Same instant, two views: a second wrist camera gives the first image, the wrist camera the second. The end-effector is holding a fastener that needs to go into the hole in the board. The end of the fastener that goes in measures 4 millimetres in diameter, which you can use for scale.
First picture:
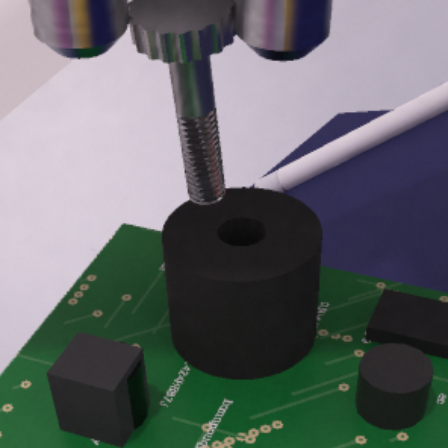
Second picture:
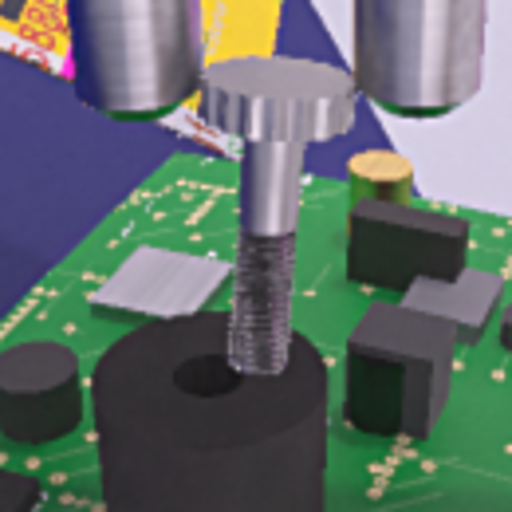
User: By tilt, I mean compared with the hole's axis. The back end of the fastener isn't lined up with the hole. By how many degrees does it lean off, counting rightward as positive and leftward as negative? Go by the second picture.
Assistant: +3.9°

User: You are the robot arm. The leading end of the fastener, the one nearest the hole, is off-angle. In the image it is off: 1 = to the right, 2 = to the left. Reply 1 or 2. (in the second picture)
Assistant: 2

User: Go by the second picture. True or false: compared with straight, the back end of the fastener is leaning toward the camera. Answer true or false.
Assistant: false

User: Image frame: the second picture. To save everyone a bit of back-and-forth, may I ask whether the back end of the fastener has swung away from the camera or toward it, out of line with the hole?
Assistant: Away

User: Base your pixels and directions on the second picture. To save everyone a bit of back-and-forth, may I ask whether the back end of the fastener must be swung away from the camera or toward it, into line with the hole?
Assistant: Toward

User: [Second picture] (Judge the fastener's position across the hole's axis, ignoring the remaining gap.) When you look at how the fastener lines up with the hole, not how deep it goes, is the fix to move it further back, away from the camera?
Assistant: Yes

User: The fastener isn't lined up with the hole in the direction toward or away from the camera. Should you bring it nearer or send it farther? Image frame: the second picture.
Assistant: Farther

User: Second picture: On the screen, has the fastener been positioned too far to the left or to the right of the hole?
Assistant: It has been positioned too far to the right.

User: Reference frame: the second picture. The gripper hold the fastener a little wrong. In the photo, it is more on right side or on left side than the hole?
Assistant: Right side

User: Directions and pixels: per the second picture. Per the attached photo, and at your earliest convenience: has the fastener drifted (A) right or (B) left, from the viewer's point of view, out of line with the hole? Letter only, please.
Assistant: A
